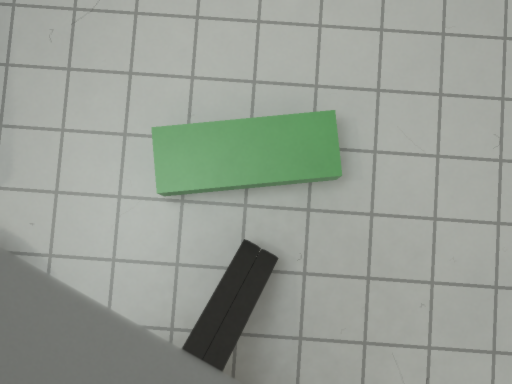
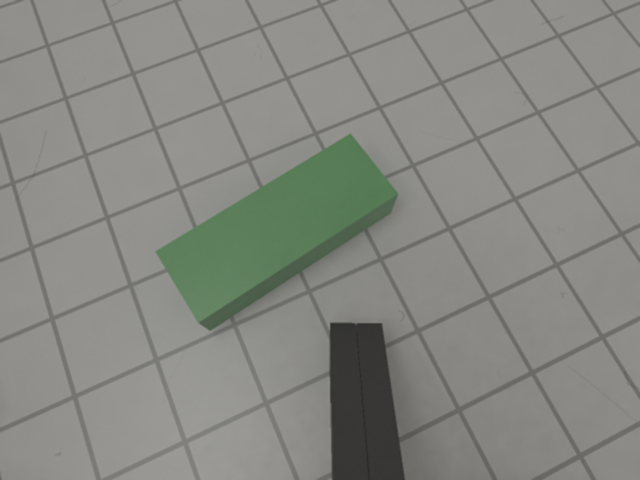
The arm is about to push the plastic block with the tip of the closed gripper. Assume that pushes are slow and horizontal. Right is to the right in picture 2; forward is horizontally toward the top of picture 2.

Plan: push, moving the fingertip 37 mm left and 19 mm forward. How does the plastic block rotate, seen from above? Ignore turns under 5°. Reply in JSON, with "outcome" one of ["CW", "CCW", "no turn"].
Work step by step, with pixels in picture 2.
The push goes from [354, 334] to [225, 268].
In picture 2, it goes mostly left.
The center of mass is at [281, 230].
The push's line passes below the center of mass.
Pushing left, below the center of mass, turns it clockwise.
Answer: {"outcome": "CW"}
